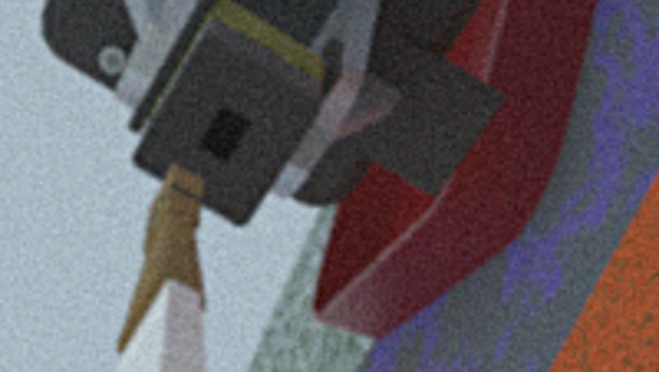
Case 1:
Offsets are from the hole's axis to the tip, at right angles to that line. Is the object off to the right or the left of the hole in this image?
The left
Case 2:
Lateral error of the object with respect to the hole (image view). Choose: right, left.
Left
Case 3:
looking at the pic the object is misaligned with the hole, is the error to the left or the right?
to the left
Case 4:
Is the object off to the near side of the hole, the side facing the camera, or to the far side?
near
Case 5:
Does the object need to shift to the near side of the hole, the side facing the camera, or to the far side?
far
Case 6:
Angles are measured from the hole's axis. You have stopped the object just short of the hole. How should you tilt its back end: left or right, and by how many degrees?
Left, 4.4°
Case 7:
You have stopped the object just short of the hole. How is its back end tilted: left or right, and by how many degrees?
Right, 4.4°
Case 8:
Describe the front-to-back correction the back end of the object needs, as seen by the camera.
Leaning toward the camera
